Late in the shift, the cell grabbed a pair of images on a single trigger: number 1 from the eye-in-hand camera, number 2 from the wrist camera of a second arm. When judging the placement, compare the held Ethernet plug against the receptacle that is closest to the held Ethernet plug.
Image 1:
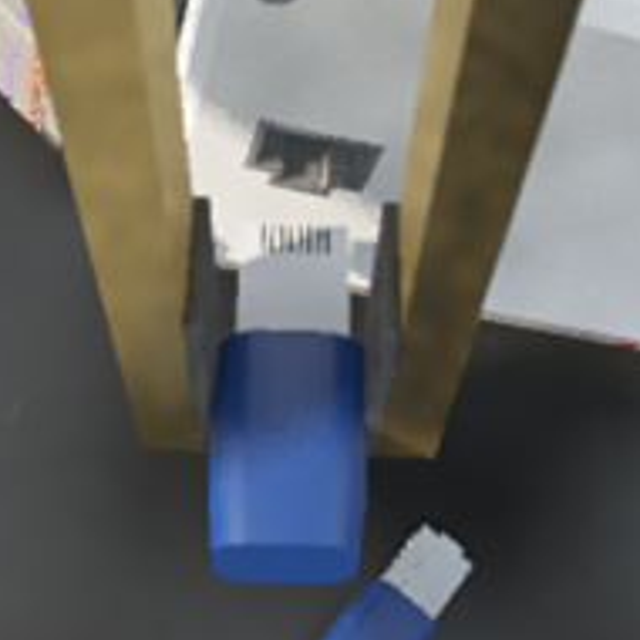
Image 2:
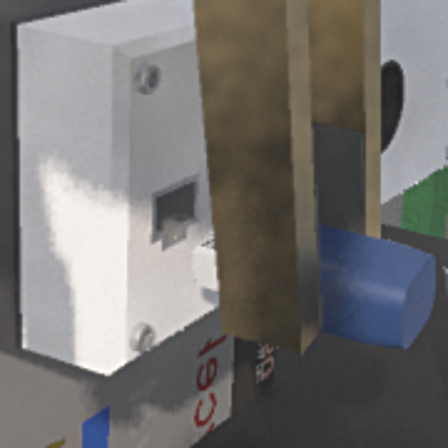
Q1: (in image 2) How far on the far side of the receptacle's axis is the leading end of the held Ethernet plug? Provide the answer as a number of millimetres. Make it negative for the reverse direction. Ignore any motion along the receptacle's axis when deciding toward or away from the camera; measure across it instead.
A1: 2.4
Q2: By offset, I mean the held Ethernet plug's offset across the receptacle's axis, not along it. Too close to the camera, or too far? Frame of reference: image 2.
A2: Too far.
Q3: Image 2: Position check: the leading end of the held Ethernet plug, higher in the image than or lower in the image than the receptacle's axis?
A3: Lower
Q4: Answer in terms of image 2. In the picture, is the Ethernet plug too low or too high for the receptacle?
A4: It's too low in the picture.
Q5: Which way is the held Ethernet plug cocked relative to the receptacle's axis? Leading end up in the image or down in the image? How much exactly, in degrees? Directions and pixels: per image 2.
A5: 1° down
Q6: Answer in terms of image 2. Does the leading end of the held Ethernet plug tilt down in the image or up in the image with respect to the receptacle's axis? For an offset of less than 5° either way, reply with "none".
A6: none
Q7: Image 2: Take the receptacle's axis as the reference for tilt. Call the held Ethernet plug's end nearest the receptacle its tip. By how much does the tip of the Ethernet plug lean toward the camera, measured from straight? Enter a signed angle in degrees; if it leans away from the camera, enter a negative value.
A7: 2°
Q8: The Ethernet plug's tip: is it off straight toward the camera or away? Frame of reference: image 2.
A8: Toward, by 2°.
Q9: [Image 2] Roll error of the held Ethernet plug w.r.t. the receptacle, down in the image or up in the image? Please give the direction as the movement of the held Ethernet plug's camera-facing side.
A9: Down
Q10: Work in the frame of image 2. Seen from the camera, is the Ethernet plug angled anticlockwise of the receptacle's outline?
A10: Yes
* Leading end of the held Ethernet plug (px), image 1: (295, 239)
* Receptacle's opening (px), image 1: (312, 157)
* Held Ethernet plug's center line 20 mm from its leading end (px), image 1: (290, 401)
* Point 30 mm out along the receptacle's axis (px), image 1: (294, 403)
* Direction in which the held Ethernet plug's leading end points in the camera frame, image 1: [0.01, -0.90, 0.43]
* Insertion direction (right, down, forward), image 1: [0.05, -0.90, 0.43]
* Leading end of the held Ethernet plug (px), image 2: (210, 250)
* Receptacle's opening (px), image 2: (175, 207)
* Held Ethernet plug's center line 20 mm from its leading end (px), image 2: (318, 277)
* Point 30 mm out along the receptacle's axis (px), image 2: (335, 249)
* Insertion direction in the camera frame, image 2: [-0.91, -0.24, 0.35]
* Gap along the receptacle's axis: 7.0 mm
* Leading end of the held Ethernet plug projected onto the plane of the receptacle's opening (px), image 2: (174, 240)
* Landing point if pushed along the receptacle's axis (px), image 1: (299, 187)
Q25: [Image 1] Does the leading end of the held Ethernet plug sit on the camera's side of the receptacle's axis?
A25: No
